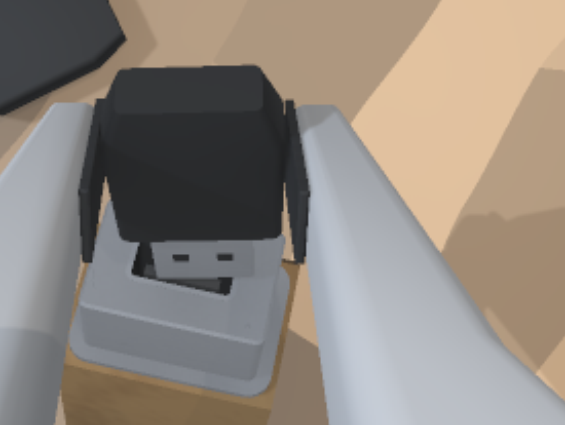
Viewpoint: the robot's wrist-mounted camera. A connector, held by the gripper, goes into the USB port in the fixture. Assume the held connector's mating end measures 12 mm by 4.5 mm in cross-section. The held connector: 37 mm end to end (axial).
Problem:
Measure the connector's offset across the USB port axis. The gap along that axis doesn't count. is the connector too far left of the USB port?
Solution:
no
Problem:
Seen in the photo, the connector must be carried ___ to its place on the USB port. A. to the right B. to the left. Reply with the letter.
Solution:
B
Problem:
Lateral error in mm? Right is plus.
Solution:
2.6 mm
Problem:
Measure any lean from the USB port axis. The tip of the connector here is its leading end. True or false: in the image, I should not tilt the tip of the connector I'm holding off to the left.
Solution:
False
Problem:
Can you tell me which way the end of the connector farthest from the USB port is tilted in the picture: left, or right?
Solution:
Left
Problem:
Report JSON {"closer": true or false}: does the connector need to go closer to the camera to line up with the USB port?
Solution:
{"closer": true}
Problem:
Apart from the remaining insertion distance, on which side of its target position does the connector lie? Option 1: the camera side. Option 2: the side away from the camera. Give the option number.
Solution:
2
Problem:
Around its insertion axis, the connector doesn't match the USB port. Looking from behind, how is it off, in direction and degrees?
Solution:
Counter-clockwise by 12.1°
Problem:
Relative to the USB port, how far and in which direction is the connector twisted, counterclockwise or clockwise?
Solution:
It's twisted 12.1° counterclockwise.
